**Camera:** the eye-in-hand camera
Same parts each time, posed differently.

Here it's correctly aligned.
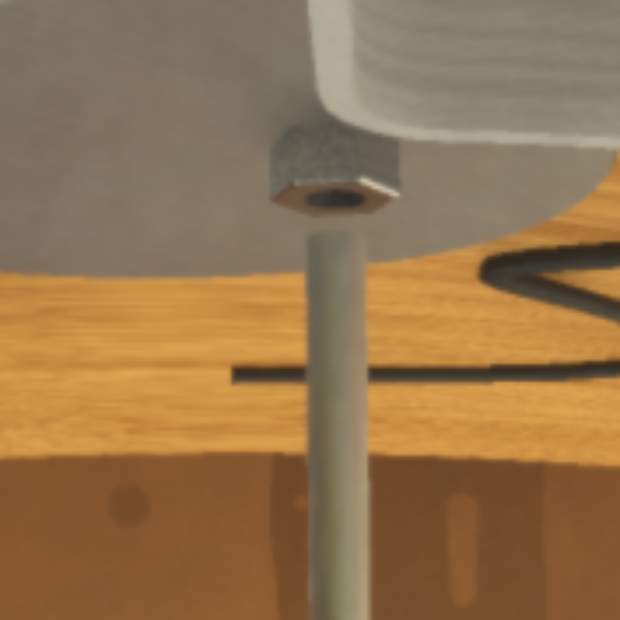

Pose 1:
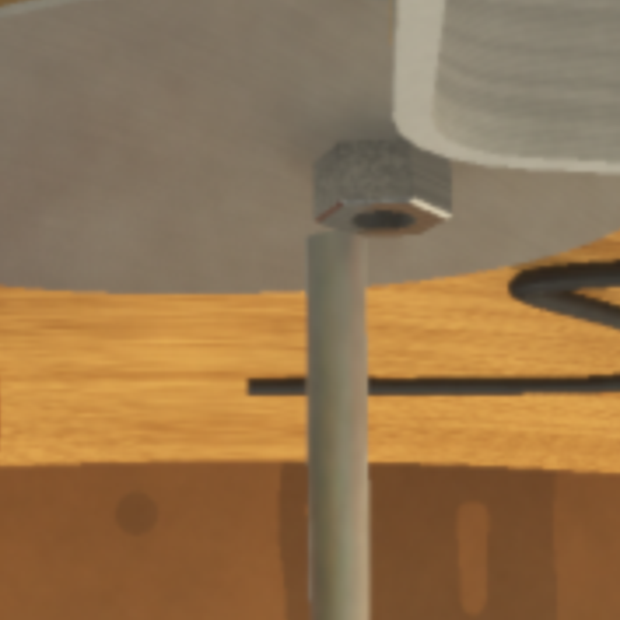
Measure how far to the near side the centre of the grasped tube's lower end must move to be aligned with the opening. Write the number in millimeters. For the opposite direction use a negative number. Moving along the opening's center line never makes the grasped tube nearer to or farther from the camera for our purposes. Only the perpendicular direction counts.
7
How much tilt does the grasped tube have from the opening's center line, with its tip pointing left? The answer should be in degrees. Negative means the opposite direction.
0.0

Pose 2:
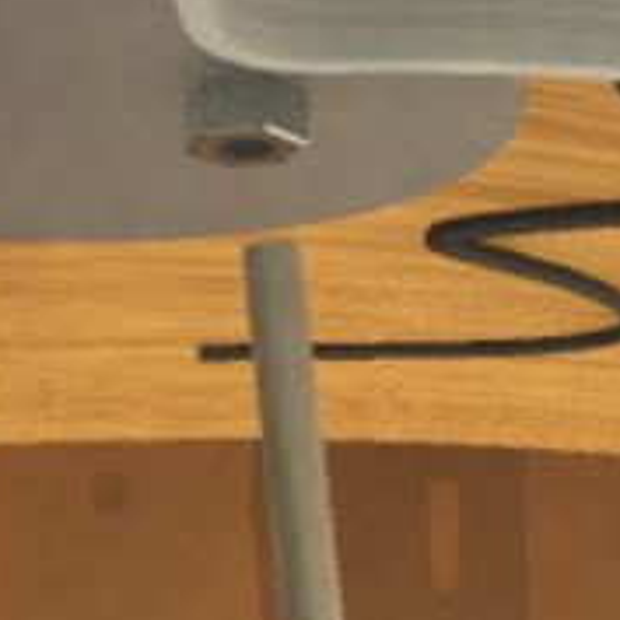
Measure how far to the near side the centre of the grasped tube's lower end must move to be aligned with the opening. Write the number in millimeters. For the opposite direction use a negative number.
-1
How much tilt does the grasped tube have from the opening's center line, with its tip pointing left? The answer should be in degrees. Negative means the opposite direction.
5.5

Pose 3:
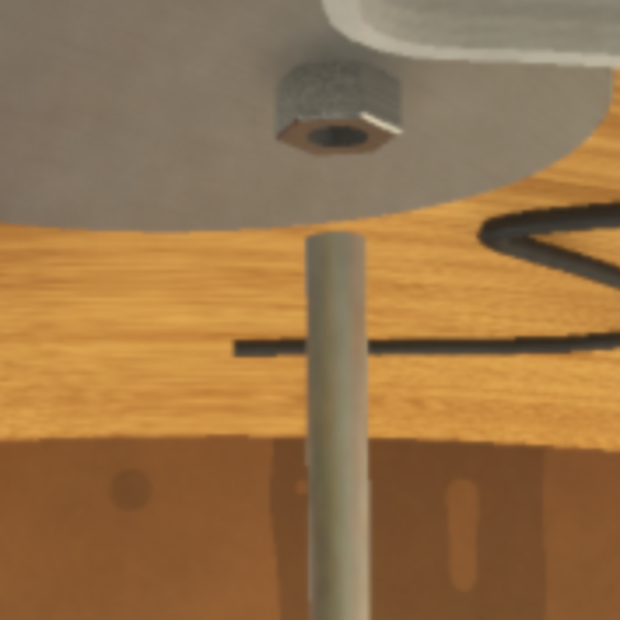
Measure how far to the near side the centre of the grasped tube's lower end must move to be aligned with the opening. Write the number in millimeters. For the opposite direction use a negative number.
-2
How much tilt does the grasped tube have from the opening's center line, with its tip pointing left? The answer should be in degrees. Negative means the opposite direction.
0.0
